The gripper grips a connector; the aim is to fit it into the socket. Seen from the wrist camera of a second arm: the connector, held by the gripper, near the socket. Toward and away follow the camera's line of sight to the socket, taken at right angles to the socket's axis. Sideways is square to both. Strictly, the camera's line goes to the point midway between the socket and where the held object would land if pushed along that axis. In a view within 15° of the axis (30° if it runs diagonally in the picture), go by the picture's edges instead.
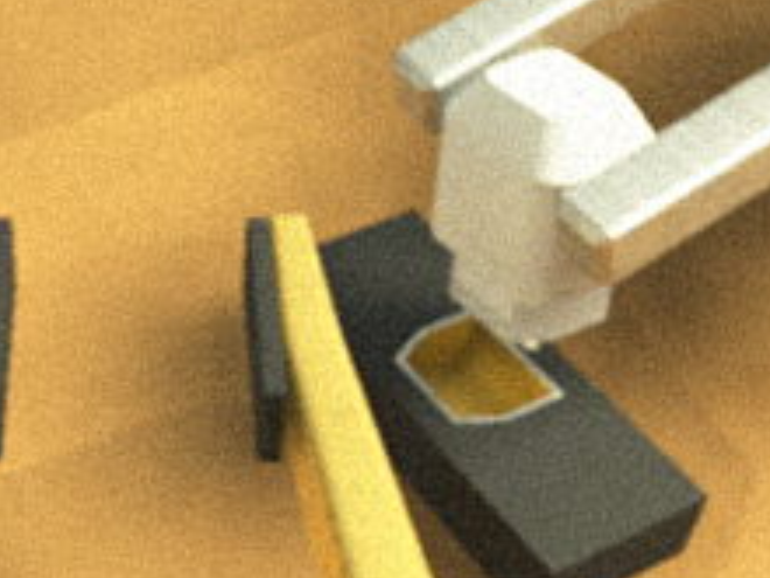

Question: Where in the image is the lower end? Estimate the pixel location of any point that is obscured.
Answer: [519, 302]

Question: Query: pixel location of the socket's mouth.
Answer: [472, 370]

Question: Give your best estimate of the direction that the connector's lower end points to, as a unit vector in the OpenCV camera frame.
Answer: [0.03, 0.78, 0.63]

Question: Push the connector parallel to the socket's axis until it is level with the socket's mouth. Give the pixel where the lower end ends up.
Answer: [504, 355]

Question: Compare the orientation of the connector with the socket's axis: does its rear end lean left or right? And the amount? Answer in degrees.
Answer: left, 5 deg

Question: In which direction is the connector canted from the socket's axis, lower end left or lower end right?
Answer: right

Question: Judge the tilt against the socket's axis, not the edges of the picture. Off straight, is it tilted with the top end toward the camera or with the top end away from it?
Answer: Top away

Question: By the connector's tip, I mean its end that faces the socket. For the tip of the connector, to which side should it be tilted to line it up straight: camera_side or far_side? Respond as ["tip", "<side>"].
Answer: ["tip", "far_side"]

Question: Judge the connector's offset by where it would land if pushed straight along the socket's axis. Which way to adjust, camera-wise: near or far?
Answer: Near.

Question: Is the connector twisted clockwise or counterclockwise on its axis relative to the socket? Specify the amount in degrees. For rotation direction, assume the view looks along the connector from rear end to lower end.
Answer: 0 deg
